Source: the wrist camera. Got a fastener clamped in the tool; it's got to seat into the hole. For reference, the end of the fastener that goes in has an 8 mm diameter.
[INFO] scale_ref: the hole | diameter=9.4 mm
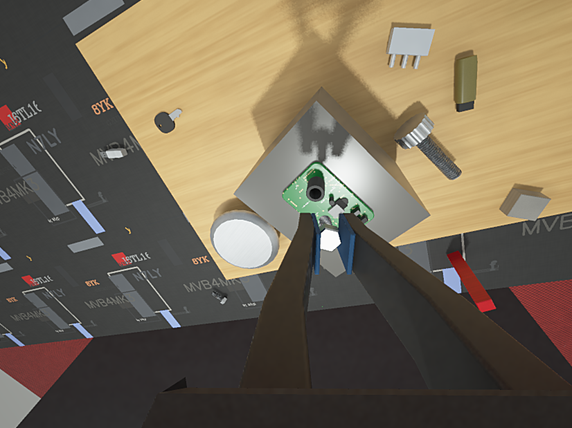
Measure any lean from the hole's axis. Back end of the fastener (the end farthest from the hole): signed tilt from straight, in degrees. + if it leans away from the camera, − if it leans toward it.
-12°
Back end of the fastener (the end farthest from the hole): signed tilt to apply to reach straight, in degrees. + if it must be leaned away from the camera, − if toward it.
12°
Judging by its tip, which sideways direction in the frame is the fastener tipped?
Left
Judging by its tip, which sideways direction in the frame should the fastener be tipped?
Right
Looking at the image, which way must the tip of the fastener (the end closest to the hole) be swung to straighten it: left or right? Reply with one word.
right
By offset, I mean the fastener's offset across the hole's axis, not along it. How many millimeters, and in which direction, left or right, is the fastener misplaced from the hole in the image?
7.7 mm, right
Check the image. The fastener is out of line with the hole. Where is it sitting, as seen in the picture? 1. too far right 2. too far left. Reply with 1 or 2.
1
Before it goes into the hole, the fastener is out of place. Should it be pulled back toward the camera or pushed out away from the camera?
Pulled back
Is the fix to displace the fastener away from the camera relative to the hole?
No
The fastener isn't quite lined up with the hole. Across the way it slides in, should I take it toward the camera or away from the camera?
toward
